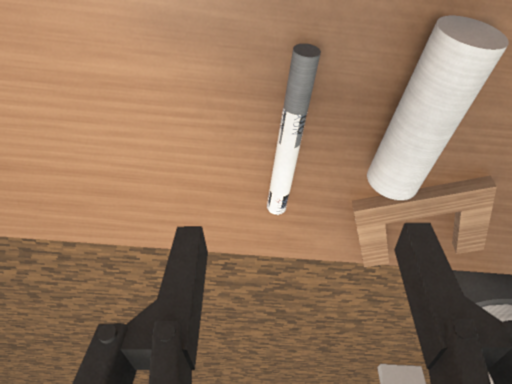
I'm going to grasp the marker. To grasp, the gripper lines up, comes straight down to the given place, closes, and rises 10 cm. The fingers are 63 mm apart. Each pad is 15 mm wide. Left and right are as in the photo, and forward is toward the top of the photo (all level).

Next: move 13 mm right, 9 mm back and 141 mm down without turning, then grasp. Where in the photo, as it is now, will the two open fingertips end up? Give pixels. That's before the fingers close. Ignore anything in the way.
[251, 52] and [359, 49]

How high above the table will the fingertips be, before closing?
7 mm

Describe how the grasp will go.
It's held firmly, and lifts cleanly.

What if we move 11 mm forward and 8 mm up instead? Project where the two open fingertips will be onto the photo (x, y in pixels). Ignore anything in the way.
[199, 239] and [414, 235]

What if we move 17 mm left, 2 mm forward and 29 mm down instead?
[166, 173] and [335, 169]
